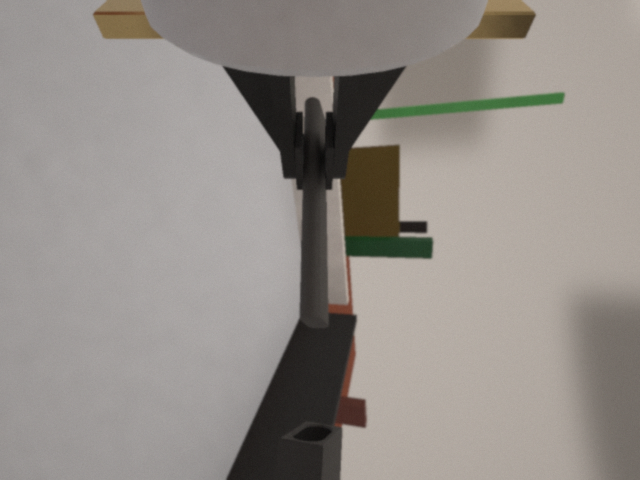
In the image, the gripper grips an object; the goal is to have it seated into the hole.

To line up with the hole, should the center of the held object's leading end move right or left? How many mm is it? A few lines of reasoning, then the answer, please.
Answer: Tip at (314, 322), hole at (313, 432)
Gap along the axis ≈ 28.9 mm
Pushed straight in, it lands at (306, 431)
Its miss has a component of 6.6 px left
Scale that way ≈ 3.68 px/mm
Offset = 6.6 / 3.68 = 1.8 mm
Answer: right, 1.8 mm
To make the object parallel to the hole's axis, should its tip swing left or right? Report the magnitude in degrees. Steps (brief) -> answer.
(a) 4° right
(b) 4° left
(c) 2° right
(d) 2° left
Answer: Tip at (314, 322)
50 mm back along its center line: (315, 185)
If it were straight, that would be at (325, 170)
The difference has a component of 10.0 px left
At about 2.86 px/mm, that's 10.0 / 2.86 = 3.5 mm
Its back end leans asin(3.5 / 50) = 4° that way, so its tip points right
Answer: b
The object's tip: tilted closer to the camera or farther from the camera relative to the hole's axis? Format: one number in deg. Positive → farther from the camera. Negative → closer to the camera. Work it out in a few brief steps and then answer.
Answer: If it were straight, the object would be seen about 92° from end-on
It's seen about 103° from end-on
Its back end leans 103 - 92 = 11° farther from the camera, so its tip points closer to the camera
Answer: -11
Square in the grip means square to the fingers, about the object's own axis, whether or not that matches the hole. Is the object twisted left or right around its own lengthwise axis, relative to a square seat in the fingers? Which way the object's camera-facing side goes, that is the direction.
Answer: left
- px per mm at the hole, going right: 3.7
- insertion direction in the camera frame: [-0.07, 0.96, -0.27]
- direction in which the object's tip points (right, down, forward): [0.00, 0.90, -0.44]
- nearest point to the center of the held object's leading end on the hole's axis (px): (320, 323)
